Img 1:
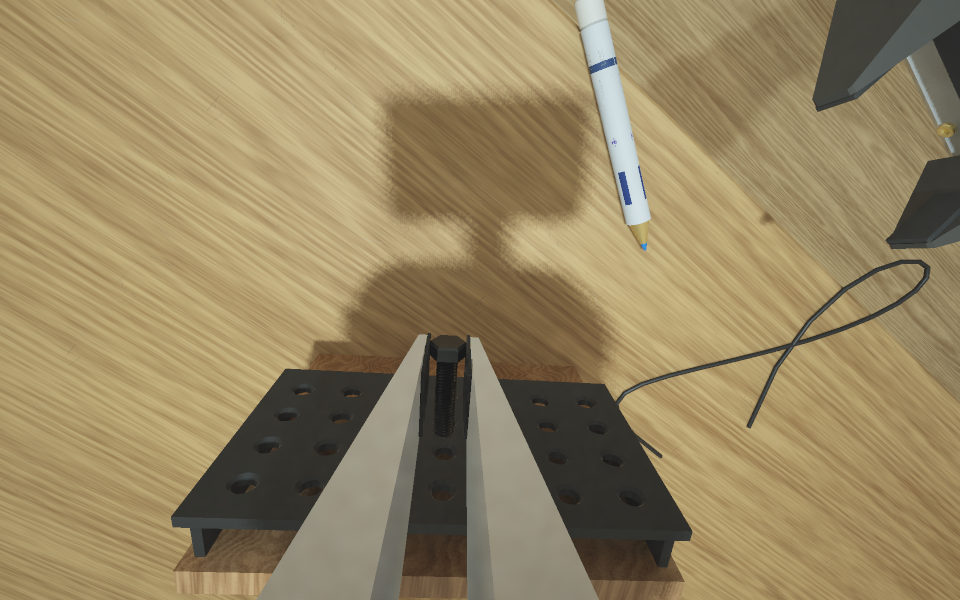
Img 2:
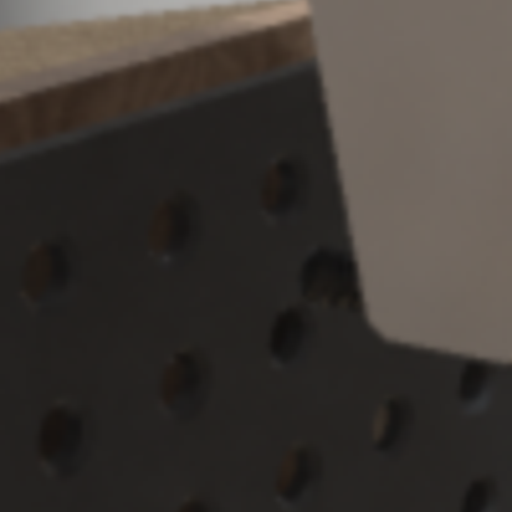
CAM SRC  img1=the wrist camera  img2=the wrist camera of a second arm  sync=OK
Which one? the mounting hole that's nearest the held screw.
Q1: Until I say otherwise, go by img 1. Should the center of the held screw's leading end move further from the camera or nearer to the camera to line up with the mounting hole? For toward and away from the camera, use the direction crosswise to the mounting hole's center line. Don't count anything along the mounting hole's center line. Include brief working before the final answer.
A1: Img 1: leading end at (443, 432), mounting hole at (442, 489)
Img 2: leading end at (314, 273), mounting hole at (176, 230)
Let g be the gap along the axis, d the offset away from img 1's camera, and s the offset to the right in img 1
s ≈ -0.8 mm
In img 1 it looks 15.2 mm out along the axis: 0.75 g + 0.66 d = 15.2
In img 2 it looks 2.0 mm across the axis (down is positive): 0.94 d + 0.34 s = 2.0
Solving: g = 18.1 mm, d = 2.4 mm
Answer: Nearer
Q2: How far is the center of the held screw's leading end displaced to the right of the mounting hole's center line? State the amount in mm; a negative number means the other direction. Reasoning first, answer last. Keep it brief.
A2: Leading end at (443, 432), mounting hole at (442, 489)
Gap along the axis ≈ 18.1 mm
Pushed straight in, it lands at (440, 483)
Its miss has a component of 2.8 px to the left
Scale that way ≈ 3.34 px/mm
Offset = 2.8 / 3.34 = 0.8 mm
Answer: -0.8
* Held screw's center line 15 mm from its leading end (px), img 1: (445, 386)
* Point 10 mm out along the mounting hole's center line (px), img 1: (444, 461)
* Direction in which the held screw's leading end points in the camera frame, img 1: [-0.08, 0.94, 0.32]
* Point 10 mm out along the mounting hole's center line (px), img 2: (247, 242)
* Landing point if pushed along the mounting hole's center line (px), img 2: (183, 250)
